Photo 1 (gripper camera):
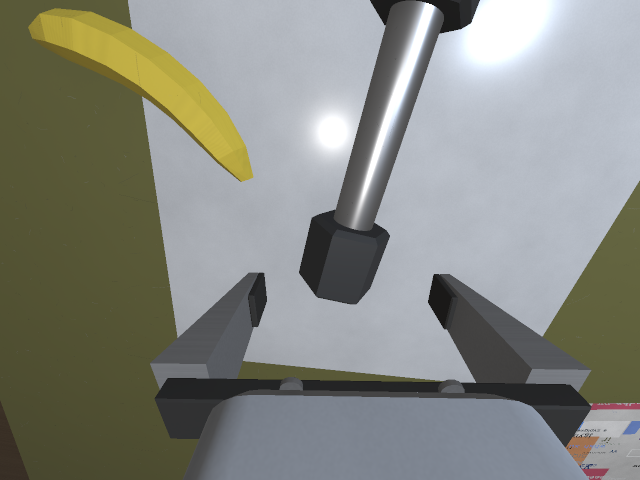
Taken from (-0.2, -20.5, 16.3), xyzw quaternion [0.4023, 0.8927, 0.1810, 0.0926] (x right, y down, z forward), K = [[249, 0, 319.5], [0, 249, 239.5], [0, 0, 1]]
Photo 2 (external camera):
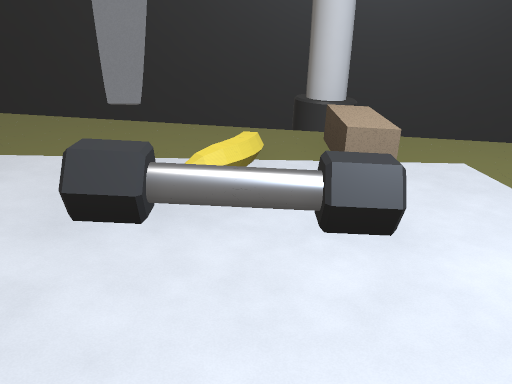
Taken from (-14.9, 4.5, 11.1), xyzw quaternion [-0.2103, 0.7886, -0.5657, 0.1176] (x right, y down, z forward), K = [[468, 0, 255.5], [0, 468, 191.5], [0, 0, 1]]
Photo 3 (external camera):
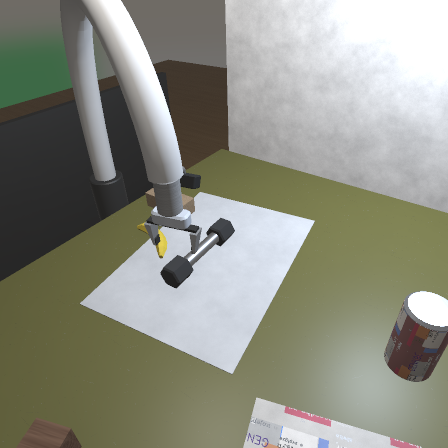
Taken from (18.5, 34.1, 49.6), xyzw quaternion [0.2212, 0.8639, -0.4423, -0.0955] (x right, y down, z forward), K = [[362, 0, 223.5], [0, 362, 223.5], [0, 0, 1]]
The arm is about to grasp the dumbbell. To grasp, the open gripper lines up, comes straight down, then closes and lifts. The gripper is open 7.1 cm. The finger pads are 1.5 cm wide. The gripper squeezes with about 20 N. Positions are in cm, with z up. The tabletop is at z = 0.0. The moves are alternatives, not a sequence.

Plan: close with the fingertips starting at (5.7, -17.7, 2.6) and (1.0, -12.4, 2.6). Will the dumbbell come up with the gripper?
No

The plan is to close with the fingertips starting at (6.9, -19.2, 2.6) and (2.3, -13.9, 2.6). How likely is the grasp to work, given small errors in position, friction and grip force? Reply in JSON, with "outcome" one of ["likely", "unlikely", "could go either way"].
{"outcome": "unlikely"}

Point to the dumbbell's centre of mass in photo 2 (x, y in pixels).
(235, 186)
